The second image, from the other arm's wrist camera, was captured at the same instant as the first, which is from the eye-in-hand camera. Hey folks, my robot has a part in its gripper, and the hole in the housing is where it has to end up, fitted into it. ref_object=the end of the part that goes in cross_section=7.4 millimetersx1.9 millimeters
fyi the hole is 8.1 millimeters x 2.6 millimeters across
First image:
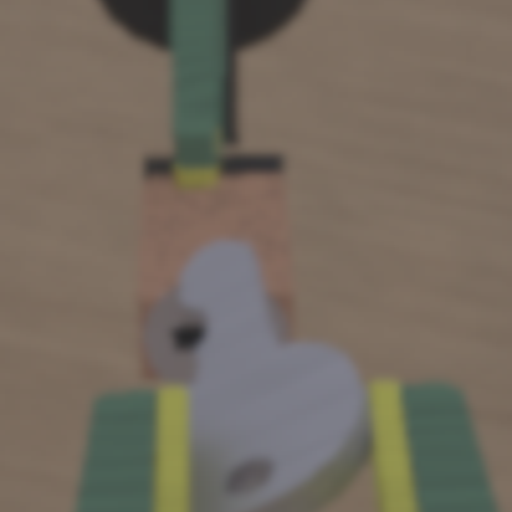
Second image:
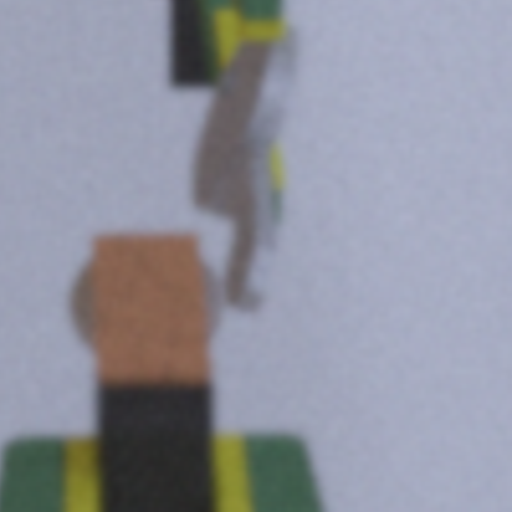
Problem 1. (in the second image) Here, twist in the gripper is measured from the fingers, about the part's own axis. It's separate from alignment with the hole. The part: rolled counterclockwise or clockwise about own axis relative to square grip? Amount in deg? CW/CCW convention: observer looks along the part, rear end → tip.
counterclockwise, 23 degrees
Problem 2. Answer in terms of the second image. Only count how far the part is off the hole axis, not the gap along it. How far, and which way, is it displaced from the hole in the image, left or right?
9.0 mm right
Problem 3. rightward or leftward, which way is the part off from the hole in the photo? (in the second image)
rightward
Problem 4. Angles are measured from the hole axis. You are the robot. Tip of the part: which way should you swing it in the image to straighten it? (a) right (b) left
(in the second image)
a
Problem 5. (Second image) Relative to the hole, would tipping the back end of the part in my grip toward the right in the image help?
No
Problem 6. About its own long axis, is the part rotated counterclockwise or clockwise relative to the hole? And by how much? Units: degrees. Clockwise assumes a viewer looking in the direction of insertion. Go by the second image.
counterclockwise, 23 degrees
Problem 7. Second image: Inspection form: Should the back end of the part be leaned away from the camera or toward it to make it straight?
The back end should be leaned 5° away from the camera.
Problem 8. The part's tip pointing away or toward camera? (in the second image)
away
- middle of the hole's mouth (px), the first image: (216, 337)
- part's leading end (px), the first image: (213, 253)
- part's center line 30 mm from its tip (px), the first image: (247, 438)
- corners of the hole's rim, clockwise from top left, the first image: (172, 326), (260, 323), (260, 348), (173, 350)
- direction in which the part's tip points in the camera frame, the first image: [-0.09, -0.29, 0.95]
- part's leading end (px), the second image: (251, 301)
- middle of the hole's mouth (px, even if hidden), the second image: (146, 304)
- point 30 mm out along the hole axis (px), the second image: (138, 147)
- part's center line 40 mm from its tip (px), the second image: (241, 72)
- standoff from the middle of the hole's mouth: 0.3 mm
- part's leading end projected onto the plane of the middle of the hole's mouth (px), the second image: (251, 303)
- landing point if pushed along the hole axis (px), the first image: (213, 251)
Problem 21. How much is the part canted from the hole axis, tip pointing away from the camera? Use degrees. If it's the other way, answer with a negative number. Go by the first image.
3
